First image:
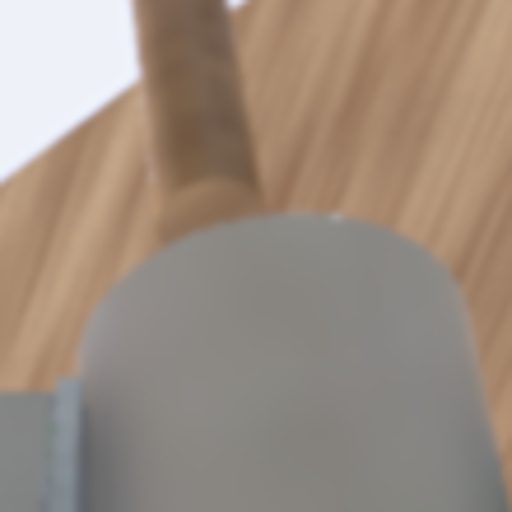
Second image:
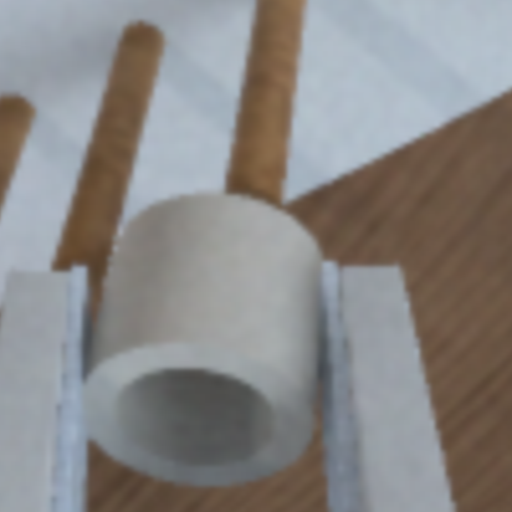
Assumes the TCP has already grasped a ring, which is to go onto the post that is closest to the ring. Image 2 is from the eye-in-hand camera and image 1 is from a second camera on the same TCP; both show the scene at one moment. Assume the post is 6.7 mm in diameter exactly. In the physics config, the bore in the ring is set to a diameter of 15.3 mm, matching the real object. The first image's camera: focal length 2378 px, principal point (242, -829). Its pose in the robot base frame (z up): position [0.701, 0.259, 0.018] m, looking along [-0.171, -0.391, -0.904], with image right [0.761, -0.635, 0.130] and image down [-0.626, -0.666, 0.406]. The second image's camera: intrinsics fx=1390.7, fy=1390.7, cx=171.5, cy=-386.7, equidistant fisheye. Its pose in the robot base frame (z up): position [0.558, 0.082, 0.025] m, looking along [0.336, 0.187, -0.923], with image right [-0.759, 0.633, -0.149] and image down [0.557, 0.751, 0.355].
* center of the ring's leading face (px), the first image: (273, 346)
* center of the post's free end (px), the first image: (211, 220)
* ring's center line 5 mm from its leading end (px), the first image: (284, 428)
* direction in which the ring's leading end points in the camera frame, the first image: [-0.11, -0.45, 0.89]
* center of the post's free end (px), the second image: (250, 209)
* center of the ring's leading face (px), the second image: (218, 267)
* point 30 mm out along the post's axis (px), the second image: (216, 424)
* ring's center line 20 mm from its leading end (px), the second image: (196, 409)
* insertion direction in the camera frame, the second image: [0.15, -0.35, 0.92]
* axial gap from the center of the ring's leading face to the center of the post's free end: 9.1 mm
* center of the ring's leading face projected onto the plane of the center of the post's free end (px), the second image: (228, 207)
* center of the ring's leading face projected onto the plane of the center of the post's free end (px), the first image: (251, 216)
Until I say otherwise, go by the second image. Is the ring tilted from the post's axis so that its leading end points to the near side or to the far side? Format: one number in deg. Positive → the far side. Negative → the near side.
3
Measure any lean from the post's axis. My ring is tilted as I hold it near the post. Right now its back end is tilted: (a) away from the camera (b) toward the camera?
b
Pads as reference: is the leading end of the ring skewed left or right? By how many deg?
right, 7°
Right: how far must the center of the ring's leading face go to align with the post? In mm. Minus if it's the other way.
2.4
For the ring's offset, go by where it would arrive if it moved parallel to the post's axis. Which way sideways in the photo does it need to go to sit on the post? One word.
right
